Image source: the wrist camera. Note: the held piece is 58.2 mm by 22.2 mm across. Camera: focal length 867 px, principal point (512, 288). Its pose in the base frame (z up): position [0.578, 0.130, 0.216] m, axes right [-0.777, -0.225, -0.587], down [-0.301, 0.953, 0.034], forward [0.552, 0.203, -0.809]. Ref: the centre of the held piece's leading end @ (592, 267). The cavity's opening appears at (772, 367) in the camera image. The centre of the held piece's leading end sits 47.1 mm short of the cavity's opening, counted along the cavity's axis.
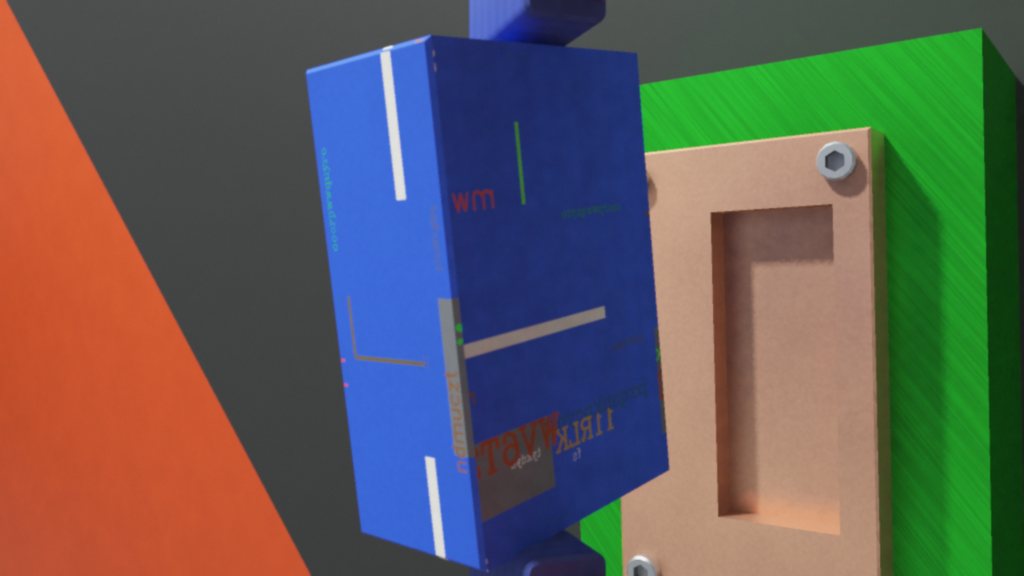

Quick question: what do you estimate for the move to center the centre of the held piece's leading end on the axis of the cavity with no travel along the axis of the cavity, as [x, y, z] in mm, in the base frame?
[-15.7, 15.3, 0.0]
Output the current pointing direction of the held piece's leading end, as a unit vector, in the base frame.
[-0.07, -0.14, -0.99]
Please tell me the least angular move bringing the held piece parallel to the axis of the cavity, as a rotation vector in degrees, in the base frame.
[8, -4, 0]
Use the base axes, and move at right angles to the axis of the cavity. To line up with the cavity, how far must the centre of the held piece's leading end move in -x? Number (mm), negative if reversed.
15.7
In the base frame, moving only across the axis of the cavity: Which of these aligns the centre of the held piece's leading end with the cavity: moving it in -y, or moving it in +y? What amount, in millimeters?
+y, 15.3 mm
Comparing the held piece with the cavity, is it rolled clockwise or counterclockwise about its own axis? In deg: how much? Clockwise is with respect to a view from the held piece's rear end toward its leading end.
0 degrees
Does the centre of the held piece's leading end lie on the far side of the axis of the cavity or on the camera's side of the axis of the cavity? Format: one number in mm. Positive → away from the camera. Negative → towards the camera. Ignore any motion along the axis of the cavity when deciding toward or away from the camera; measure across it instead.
6.9
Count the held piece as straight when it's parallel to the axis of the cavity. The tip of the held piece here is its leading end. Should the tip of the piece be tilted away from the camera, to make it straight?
Yes
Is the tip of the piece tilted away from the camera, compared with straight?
No
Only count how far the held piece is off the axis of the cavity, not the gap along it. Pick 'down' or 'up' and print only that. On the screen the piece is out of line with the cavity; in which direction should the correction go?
down
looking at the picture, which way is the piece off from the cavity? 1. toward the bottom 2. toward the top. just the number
2
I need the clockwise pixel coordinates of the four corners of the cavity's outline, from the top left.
(710, 212), (832, 203), (840, 535), (718, 516)
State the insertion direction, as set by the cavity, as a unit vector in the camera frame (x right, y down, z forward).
[0.59, -0.03, 0.81]
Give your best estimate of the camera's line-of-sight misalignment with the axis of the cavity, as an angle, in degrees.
20 degrees
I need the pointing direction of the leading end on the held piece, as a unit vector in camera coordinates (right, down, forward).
[0.67, -0.15, 0.73]
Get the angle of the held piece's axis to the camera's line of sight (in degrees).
38 degrees
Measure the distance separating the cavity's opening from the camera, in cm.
16.8 cm
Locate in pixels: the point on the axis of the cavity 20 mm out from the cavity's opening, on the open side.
(731, 380)
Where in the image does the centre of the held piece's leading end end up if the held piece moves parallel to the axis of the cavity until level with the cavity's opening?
(718, 263)
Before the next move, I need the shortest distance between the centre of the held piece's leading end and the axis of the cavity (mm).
22.0 mm
